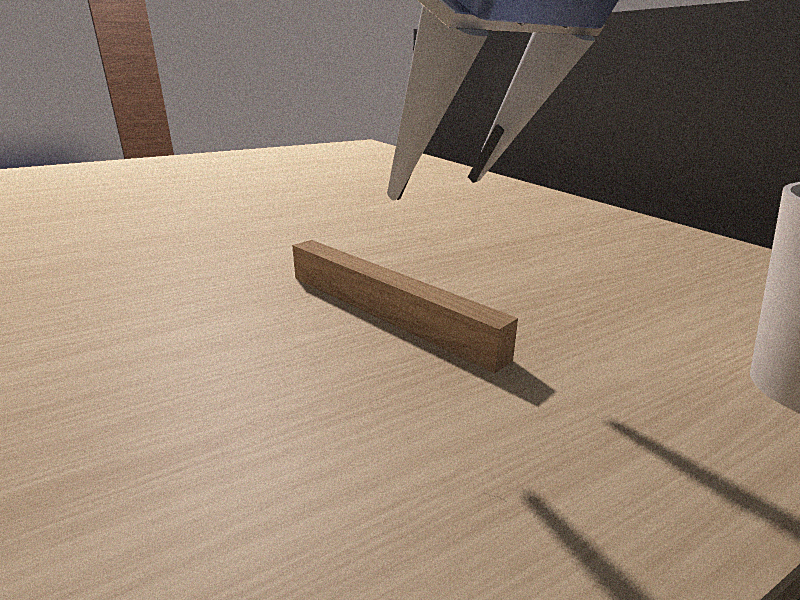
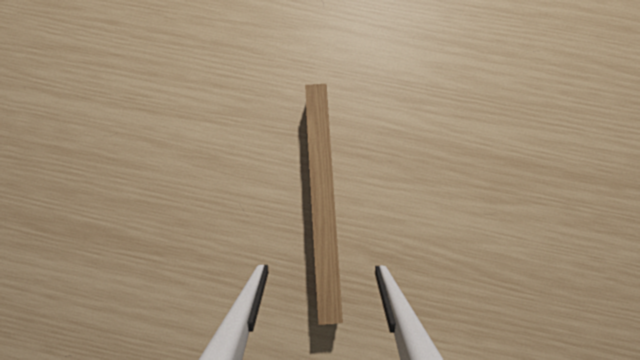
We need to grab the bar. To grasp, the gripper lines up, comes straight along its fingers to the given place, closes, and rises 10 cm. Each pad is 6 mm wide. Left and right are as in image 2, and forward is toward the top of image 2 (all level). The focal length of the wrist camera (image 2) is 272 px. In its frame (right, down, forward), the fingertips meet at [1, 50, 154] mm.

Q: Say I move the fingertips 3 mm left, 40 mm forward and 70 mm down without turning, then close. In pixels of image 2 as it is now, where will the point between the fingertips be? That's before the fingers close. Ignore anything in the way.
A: [317, 203]

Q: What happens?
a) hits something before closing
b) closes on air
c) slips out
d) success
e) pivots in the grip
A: c

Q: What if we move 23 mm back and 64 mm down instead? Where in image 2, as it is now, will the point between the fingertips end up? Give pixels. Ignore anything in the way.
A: [321, 283]

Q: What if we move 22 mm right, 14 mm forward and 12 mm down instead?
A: [356, 241]

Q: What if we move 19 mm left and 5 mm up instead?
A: [286, 270]

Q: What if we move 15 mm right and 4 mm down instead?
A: [348, 267]

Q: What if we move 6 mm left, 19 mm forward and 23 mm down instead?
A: [312, 232]
